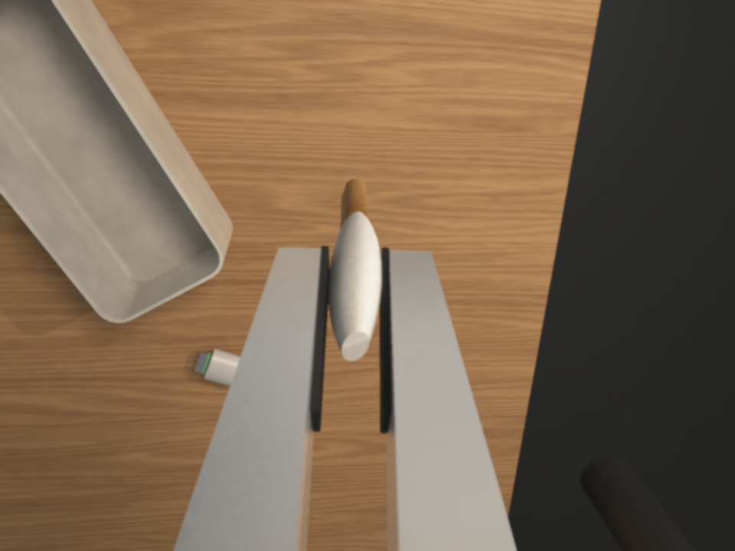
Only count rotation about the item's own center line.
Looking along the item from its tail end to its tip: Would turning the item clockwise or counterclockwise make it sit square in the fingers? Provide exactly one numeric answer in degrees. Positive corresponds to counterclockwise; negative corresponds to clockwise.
+17
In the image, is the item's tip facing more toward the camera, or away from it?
away
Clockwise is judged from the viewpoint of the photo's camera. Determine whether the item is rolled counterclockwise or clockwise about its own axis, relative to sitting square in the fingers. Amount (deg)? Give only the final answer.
17 deg clockwise
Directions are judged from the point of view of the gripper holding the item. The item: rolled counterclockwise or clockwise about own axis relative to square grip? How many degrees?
17 deg clockwise
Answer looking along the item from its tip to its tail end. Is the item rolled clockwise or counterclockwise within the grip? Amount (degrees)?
17 deg counterclockwise
